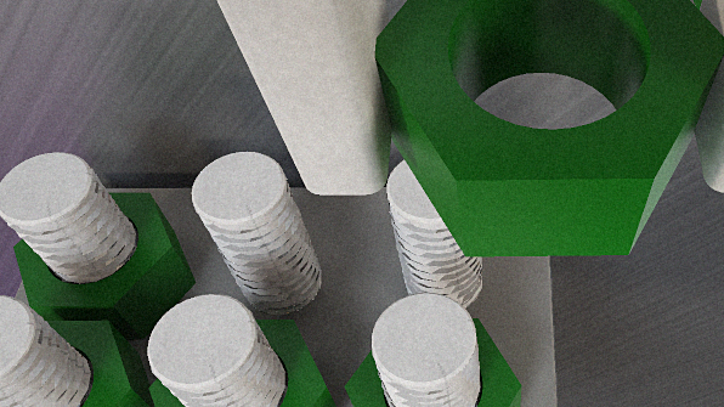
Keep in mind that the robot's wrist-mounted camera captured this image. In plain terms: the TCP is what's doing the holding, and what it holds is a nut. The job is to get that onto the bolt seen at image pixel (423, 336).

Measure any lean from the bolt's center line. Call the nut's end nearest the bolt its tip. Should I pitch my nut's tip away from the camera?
No.
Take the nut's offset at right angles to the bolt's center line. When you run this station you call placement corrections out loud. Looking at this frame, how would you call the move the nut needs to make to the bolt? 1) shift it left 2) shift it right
1
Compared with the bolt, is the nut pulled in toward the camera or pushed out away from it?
Pulled in
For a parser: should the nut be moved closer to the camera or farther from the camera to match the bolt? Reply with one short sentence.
It should be moved farther from the camera.
